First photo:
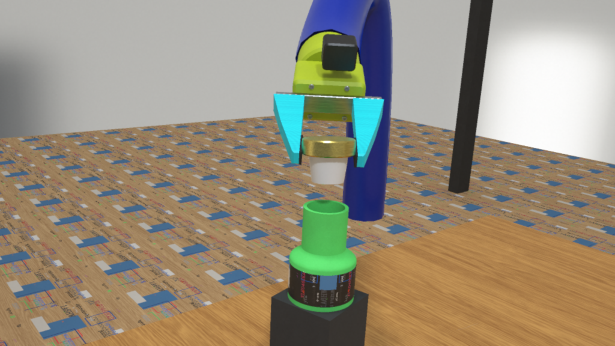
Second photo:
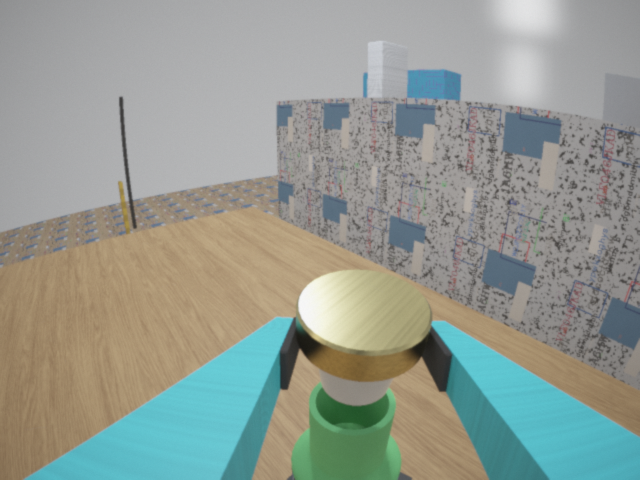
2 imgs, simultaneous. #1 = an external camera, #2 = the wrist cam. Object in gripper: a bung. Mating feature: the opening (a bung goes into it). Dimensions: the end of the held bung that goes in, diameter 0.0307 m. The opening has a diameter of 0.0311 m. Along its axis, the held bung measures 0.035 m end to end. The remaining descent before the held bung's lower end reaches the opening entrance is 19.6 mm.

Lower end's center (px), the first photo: (327, 181)
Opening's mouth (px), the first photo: (326, 206)
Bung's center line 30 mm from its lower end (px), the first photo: (328, 144)
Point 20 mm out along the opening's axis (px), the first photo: (327, 182)
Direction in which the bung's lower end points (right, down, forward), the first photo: [-0.02, 0.99, 0.17]
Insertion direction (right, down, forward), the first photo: [-0.05, 0.96, 0.26]
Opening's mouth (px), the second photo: (352, 401)
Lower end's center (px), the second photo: (355, 377)
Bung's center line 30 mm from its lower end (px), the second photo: (363, 316)
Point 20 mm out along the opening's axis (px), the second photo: (355, 366)
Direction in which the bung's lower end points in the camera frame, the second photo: [-0.02, 0.88, 0.48]
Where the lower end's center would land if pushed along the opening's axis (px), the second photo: (352, 411)
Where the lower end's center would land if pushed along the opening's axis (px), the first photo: (326, 204)

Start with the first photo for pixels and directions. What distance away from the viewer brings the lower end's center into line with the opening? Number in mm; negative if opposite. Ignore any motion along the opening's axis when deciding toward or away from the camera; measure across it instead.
-6

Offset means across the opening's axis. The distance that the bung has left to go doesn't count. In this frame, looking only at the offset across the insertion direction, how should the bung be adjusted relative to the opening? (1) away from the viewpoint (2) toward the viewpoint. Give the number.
2

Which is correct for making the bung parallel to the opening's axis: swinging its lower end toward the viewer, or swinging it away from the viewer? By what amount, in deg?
Away, 5°

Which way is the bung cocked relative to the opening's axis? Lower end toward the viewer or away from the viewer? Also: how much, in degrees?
Toward, 5°

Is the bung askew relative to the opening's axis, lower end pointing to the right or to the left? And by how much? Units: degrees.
Right, 2°

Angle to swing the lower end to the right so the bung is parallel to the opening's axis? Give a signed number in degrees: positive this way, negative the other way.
-2

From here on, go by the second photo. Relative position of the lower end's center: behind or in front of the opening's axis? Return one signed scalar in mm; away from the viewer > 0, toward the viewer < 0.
-6
